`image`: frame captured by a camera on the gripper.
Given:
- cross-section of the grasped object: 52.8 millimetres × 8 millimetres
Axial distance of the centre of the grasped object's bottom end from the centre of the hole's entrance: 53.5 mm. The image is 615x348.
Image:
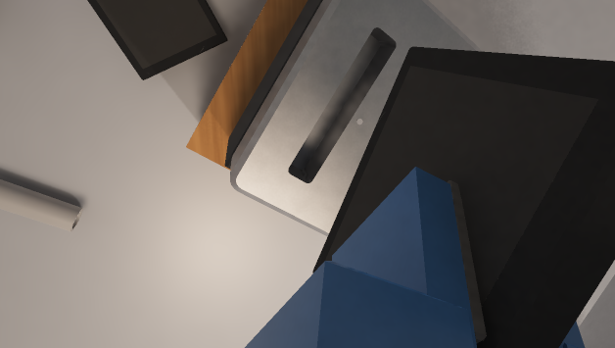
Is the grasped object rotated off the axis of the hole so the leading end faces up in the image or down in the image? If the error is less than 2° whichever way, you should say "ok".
ok
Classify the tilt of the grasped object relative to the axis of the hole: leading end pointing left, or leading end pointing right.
left
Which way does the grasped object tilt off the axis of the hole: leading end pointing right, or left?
left
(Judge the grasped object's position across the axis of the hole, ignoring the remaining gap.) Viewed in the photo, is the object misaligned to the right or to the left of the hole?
Left
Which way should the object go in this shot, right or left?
It should go right.
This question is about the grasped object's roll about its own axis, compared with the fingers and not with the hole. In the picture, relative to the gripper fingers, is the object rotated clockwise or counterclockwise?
It's rotated counterclockwise.
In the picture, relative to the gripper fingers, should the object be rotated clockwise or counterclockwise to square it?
It should be rotated clockwise.
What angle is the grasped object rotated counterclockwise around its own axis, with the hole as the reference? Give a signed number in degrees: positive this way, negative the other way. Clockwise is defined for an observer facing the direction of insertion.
10
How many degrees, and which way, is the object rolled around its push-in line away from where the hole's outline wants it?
10° counterclockwise.
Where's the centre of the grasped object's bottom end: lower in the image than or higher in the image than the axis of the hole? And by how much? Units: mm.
6.4 mm lower
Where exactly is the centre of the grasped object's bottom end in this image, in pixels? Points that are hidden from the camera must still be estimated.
[372, 173]
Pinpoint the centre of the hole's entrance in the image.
[341, 108]
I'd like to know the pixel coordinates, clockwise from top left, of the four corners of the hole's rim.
[375, 25], [398, 43], [309, 185], [286, 172]
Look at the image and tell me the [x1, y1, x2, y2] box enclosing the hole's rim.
[286, 25, 398, 185]
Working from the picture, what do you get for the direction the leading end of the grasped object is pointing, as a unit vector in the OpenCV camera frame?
[-0.33, -0.40, 0.85]
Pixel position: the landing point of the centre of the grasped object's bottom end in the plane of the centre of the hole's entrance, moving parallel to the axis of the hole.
[328, 129]
